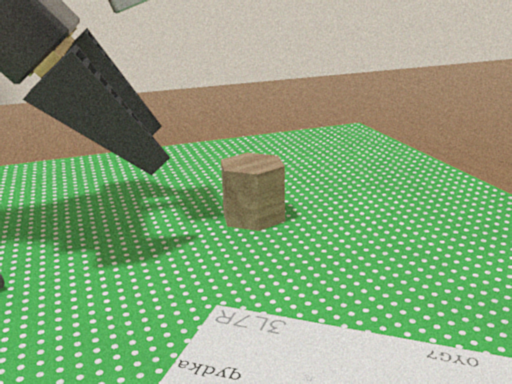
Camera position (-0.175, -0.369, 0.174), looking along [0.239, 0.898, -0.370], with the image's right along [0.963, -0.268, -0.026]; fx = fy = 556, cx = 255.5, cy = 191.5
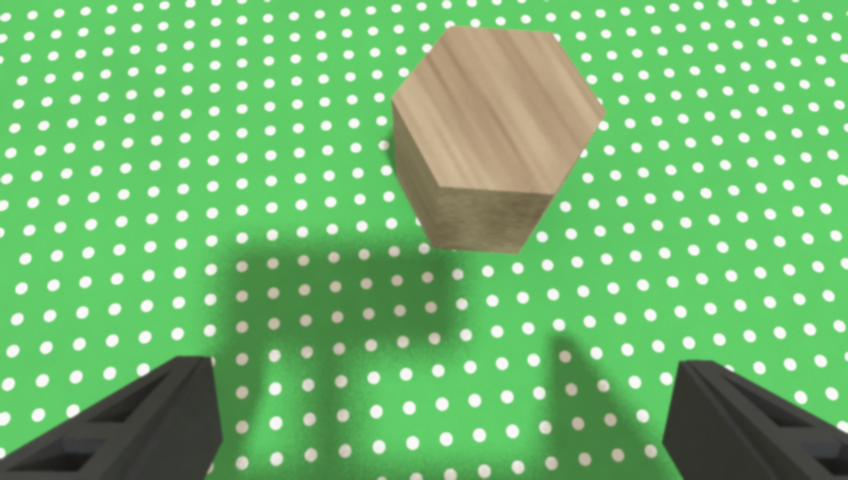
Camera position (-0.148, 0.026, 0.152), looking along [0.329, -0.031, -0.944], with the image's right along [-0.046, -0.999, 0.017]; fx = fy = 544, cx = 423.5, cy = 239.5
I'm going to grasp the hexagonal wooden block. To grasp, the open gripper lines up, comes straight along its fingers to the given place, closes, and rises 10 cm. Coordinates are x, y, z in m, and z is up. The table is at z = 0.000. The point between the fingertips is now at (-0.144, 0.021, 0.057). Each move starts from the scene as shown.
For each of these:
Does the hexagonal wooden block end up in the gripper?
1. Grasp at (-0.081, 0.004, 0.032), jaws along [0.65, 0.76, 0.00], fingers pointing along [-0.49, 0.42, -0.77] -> Yes
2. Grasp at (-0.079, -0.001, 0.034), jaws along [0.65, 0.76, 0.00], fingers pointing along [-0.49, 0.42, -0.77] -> Yes
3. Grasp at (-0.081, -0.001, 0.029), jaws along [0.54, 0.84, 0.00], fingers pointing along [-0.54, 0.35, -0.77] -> Yes
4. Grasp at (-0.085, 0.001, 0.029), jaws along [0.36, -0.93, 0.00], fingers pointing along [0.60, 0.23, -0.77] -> Yes
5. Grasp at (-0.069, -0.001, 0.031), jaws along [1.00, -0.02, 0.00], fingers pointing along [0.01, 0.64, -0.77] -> Yes
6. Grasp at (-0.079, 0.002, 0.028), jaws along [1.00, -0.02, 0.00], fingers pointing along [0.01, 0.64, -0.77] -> Yes
